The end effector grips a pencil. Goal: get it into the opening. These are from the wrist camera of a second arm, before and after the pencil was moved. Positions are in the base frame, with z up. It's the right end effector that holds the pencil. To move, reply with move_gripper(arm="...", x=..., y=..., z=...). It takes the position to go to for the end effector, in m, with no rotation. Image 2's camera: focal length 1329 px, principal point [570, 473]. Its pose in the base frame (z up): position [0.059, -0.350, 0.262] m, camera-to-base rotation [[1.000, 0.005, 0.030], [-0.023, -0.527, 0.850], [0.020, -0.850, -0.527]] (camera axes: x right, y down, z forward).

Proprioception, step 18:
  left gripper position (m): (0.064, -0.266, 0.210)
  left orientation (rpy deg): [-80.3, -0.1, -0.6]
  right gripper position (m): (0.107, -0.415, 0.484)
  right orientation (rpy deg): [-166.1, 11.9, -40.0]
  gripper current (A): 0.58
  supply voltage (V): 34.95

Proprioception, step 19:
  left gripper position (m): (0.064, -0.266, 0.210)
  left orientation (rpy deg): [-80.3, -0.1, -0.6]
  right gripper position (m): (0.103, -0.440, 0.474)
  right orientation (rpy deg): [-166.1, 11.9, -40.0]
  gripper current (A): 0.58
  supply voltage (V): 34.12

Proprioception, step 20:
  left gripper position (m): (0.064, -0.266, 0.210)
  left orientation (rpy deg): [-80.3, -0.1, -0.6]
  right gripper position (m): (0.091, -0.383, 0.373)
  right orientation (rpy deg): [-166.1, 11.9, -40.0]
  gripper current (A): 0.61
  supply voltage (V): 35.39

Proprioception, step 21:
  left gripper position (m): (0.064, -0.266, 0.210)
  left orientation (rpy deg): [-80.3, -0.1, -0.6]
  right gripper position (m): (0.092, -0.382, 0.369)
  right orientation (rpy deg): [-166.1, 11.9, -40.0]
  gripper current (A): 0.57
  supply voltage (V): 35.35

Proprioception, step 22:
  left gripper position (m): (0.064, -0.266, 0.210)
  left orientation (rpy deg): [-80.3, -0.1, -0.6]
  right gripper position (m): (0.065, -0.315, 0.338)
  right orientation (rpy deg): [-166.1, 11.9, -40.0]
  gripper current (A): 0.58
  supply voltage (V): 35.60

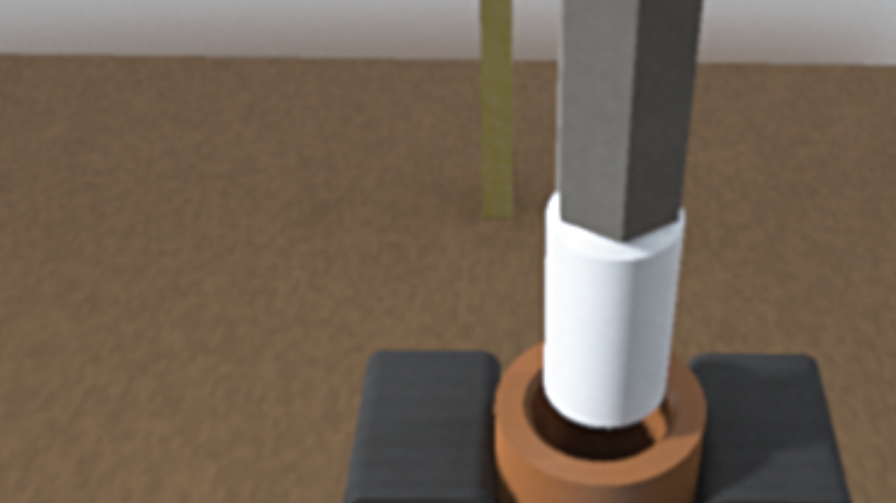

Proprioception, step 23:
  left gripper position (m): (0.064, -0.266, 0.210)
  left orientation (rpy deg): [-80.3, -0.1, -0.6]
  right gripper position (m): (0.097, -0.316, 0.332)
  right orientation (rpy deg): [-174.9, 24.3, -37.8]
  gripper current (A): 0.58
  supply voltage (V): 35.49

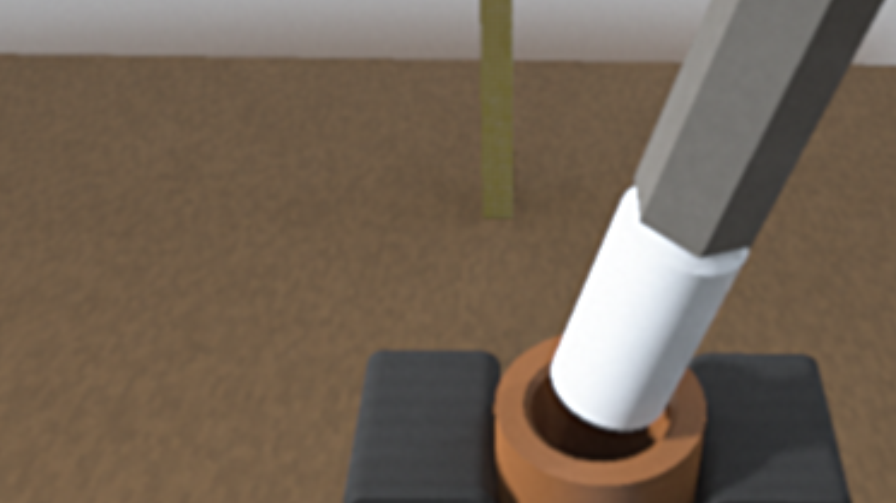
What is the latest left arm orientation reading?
[-80.3, -0.1, -0.6]
